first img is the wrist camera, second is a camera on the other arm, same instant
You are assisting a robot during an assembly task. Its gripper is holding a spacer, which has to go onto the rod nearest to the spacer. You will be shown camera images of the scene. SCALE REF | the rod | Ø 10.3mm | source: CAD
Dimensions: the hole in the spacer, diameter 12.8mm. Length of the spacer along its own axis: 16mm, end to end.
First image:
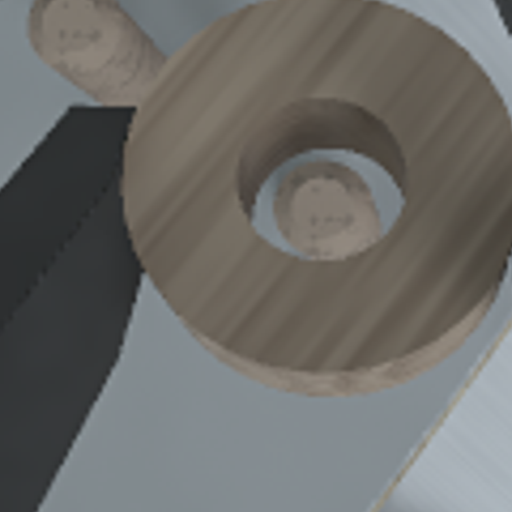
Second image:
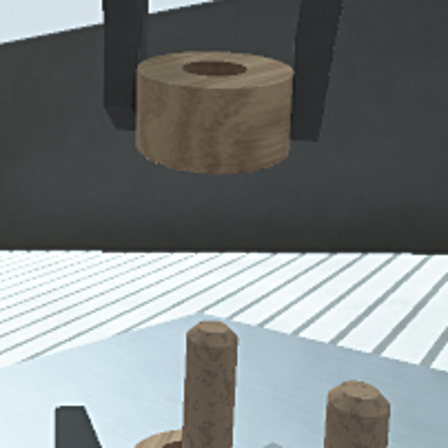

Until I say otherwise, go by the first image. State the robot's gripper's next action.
Swing the spacer's rear end 9° toward the bottom of the picture, pivoting on its leading end. Move the spacer 2 mm to the left and 3 mm toward the top of the picture. Then guide it straight on.

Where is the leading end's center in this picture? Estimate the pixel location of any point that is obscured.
[330, 221]

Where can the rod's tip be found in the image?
[322, 207]

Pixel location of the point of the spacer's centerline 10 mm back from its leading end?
[325, 195]

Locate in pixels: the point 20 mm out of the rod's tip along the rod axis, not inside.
[312, 195]

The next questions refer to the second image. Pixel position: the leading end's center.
[211, 146]

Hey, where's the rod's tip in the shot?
[212, 326]

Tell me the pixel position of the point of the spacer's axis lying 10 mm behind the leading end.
[213, 98]

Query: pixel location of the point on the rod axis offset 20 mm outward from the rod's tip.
[217, 229]

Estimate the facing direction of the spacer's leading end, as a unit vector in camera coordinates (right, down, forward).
[0.01, 0.96, 0.27]

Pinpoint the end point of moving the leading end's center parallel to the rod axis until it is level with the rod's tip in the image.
[203, 318]

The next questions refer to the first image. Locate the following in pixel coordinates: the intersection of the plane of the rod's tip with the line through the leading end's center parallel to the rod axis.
[345, 239]

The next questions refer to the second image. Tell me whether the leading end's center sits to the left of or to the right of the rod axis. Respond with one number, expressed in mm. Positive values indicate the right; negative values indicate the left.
-2

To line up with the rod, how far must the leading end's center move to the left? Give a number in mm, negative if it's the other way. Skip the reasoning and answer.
-2

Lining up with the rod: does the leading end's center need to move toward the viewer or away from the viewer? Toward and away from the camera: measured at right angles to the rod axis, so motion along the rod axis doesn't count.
Toward

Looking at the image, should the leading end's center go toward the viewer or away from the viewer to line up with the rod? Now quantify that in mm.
3 mm toward
